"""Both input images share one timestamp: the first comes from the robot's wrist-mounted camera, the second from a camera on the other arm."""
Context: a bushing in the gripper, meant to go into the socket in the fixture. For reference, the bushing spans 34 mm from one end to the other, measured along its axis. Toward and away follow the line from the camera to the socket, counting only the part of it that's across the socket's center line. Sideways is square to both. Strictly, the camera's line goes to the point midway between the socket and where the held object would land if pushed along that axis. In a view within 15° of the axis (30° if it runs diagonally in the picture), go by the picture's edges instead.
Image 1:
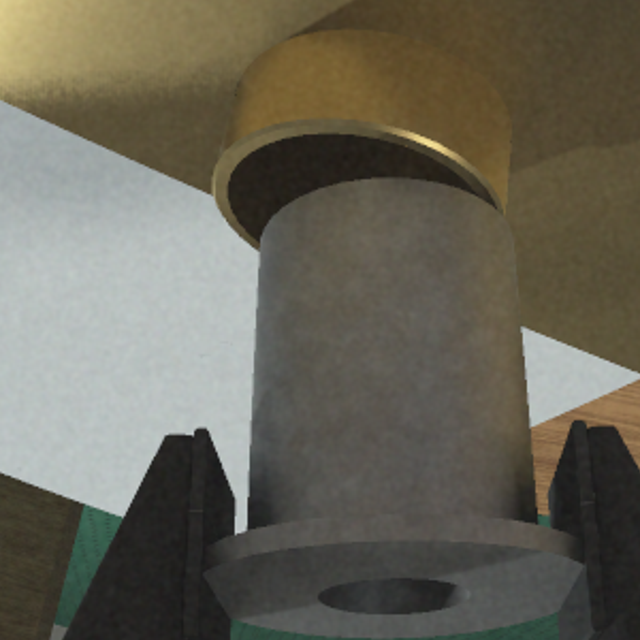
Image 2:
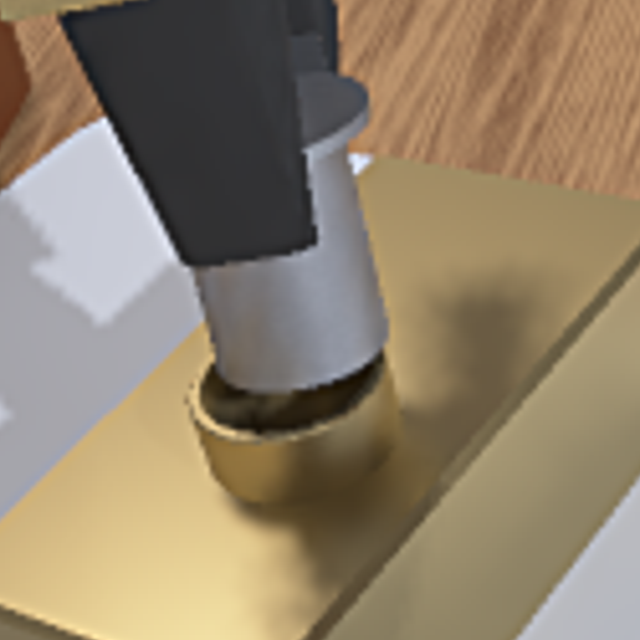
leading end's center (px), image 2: (303, 347)

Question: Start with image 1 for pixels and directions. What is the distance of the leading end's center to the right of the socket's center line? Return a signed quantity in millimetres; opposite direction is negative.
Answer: +3.5

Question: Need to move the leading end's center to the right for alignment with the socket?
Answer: no
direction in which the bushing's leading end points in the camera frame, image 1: [-0.02, -0.77, 0.64]
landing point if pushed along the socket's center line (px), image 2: (307, 358)

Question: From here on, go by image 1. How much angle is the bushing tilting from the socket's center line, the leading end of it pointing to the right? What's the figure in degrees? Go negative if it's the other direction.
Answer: -9

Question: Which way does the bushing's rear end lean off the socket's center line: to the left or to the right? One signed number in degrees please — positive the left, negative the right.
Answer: -9
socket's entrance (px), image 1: (355, 214)

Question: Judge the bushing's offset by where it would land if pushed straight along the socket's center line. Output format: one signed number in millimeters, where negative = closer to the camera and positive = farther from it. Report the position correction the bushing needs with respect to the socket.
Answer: -2.4

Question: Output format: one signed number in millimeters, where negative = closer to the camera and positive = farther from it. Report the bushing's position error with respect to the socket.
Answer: 2.4
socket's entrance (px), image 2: (285, 375)
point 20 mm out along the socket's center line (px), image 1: (321, 405)
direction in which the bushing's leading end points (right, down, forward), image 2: [0.12, 0.90, 0.41]
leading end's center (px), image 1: (386, 251)
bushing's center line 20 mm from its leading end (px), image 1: (390, 445)
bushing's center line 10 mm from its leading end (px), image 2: (287, 282)
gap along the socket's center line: 2.0 mm
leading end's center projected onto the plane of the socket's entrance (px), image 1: (389, 234)
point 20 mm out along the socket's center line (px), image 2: (249, 255)

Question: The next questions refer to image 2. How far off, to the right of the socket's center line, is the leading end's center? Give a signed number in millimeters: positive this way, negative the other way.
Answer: +3.5

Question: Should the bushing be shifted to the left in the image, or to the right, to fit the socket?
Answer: It should be shifted to the left.
